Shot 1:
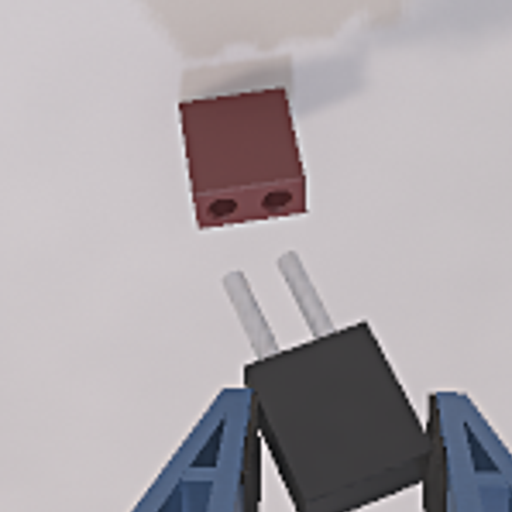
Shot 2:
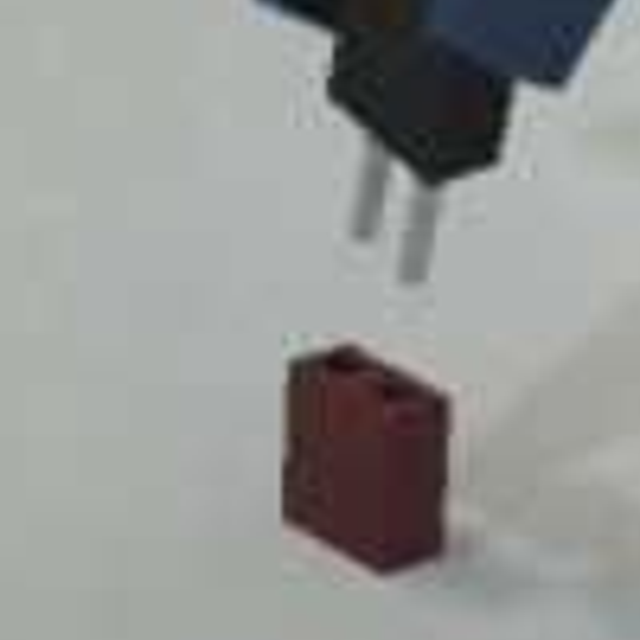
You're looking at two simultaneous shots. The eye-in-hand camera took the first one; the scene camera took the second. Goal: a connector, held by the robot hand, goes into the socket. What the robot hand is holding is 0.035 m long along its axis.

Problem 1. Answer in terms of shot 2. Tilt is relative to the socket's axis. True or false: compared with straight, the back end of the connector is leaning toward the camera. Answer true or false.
true
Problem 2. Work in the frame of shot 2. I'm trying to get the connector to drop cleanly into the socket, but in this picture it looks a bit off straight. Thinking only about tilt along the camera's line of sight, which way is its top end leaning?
Toward the camera
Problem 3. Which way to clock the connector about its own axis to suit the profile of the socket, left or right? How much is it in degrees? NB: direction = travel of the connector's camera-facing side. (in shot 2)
1.7 degrees right
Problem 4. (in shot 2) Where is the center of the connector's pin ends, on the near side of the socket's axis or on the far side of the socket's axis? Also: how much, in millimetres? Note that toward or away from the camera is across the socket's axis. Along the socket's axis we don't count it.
2 mm to the far side
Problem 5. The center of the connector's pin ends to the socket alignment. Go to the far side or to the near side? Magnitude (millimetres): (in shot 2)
2 mm to the near side
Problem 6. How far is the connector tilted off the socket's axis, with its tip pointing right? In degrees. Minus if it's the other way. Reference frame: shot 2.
-6.7
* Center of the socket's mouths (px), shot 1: (251, 205)
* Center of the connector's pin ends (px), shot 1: (259, 268)
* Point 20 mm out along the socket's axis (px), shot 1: (272, 319)
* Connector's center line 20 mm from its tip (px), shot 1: (318, 388)
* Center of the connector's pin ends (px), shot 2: (387, 255)
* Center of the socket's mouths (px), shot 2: (369, 376)
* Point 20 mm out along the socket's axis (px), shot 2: (377, 195)
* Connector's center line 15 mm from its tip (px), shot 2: (410, 135)
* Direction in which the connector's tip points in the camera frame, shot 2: [-0.16, 0.73, 0.66]
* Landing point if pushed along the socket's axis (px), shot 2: (381, 370)
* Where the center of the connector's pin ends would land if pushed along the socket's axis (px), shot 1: (246, 196)
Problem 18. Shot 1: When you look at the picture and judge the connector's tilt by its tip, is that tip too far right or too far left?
The tip is too far left.
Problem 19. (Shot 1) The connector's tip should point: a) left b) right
b
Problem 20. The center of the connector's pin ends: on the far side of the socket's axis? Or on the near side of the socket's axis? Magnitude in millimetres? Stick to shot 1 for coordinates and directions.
2 mm to the near side
